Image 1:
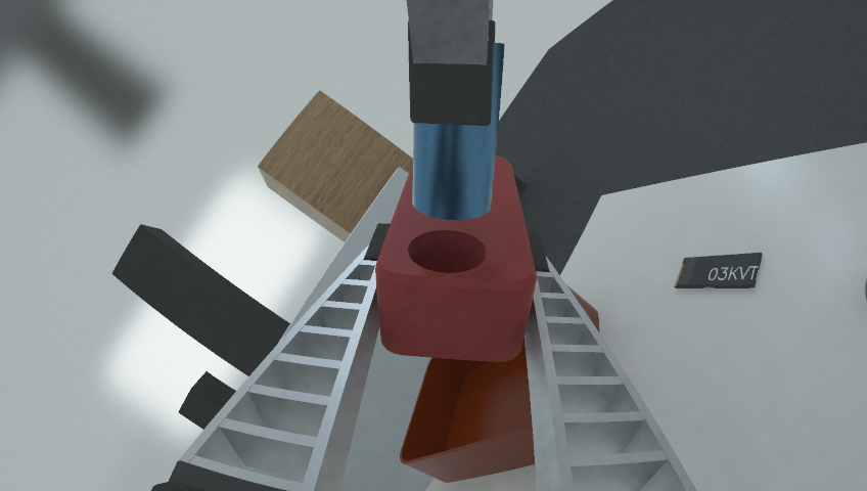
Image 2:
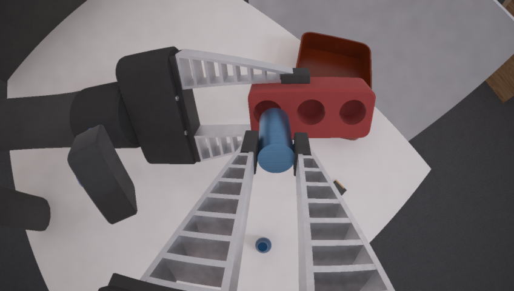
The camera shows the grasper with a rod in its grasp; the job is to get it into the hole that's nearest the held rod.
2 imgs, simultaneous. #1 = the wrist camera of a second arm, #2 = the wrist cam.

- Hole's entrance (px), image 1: (447, 249)
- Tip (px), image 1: (451, 203)
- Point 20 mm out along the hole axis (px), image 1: (450, 184)
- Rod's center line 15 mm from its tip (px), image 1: (454, 151)
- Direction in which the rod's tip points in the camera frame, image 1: [-0.04, 0.86, 0.51]
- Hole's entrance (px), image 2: (267, 113)
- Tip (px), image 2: (274, 121)
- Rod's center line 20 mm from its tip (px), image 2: (275, 136)
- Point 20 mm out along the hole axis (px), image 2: (266, 126)
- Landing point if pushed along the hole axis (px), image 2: (274, 113)
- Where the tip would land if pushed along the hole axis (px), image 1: (449, 239)
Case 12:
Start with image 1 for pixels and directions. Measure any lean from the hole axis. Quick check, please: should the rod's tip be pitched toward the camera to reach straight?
No
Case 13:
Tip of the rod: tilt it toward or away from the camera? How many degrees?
Away, 3°
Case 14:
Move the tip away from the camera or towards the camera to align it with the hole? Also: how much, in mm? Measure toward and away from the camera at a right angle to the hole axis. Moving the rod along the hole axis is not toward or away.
5 mm towards
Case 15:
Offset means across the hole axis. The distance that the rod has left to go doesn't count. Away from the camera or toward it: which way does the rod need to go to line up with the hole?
toward
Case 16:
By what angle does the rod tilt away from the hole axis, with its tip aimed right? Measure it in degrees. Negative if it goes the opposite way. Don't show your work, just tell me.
-1
